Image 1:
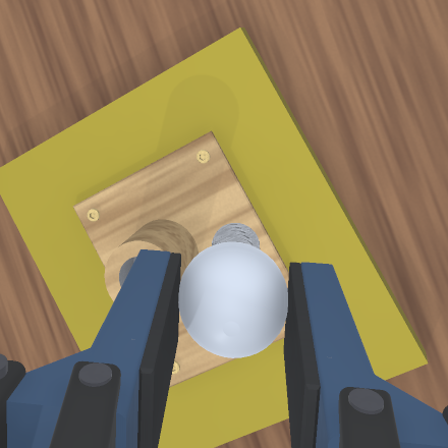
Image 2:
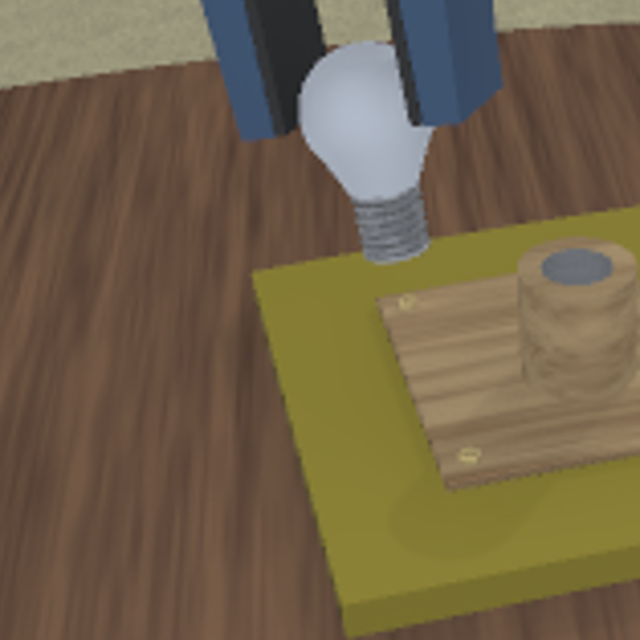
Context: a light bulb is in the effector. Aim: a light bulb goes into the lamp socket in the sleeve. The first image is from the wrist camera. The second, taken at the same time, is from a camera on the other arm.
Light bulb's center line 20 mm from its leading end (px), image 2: (374, 142)
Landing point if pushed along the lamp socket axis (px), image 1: (242, 233)
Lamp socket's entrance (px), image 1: (141, 279)
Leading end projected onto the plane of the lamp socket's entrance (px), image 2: (401, 294)

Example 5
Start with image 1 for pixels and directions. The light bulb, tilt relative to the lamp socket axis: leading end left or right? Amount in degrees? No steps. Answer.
Left, 9°

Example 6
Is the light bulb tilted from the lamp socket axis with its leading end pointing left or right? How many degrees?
Left, 9°
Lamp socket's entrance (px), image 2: (577, 266)

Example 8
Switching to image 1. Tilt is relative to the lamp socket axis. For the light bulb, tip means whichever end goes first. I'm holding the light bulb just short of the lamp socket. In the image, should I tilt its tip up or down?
Down

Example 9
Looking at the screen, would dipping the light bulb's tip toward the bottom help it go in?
Yes
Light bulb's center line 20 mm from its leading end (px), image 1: (233, 284)
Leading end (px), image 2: (397, 250)
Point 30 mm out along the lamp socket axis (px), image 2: (573, 116)
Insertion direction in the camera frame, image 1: [0.26, -0.06, 0.96]
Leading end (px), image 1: (235, 244)

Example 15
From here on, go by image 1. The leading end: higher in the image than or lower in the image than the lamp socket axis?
Higher

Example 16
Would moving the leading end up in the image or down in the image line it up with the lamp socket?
Down
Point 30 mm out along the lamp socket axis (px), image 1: (97, 326)

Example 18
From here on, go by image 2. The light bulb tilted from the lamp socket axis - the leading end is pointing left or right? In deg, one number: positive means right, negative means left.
+7

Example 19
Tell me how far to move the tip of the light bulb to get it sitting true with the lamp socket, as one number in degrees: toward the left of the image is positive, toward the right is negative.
7°
